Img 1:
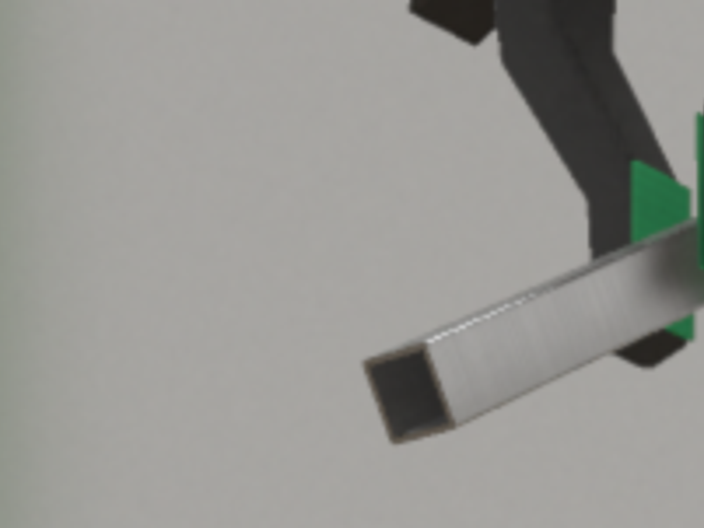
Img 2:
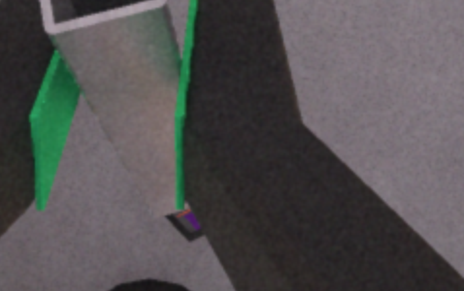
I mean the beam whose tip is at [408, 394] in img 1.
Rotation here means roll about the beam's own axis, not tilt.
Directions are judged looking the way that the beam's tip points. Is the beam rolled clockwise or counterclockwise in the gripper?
counterclockwise
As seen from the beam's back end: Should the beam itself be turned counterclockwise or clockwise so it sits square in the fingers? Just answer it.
clockwise
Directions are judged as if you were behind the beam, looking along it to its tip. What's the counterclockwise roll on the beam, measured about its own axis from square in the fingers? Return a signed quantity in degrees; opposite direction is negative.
15
